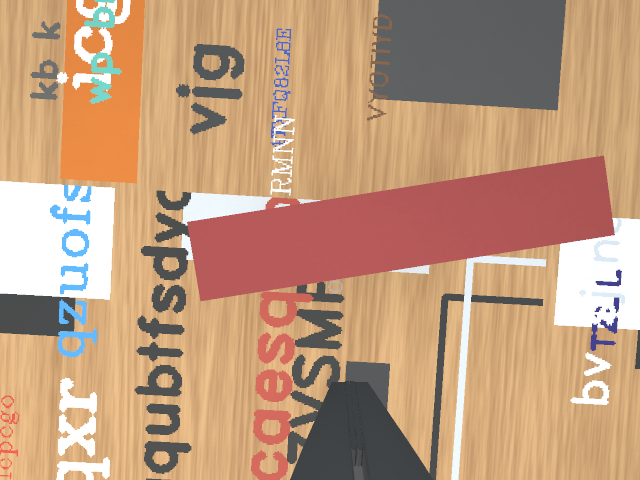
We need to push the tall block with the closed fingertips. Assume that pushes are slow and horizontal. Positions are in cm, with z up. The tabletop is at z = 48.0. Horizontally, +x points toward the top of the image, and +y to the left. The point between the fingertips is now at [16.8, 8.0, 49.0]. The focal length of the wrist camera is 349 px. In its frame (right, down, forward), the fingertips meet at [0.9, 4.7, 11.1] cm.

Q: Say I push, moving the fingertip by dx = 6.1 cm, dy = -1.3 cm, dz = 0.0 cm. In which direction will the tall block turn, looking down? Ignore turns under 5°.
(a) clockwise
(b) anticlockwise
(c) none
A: b
